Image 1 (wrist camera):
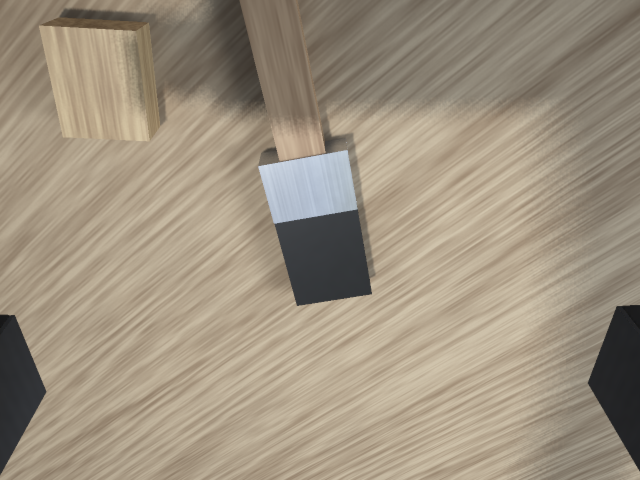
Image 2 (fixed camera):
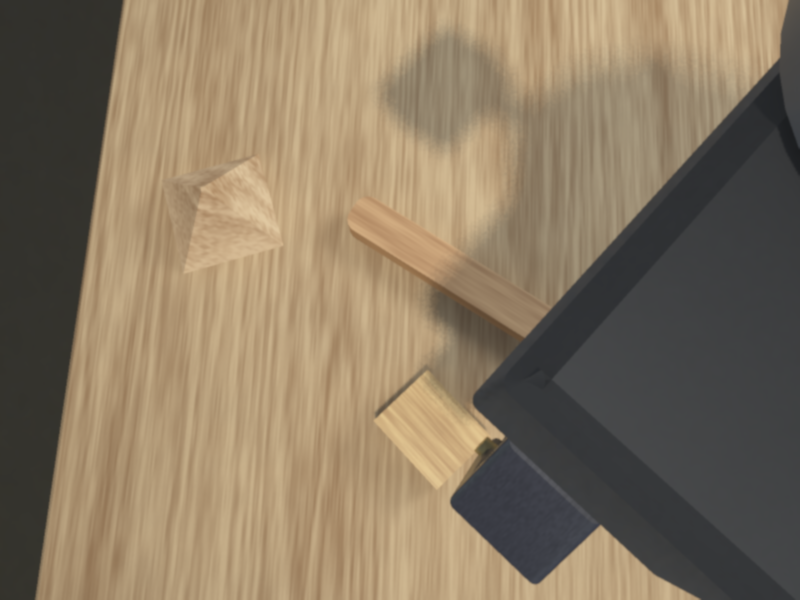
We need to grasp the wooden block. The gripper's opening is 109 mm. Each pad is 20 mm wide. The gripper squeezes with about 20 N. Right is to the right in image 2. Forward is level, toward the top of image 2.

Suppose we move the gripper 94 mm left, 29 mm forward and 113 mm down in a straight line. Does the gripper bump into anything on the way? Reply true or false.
false
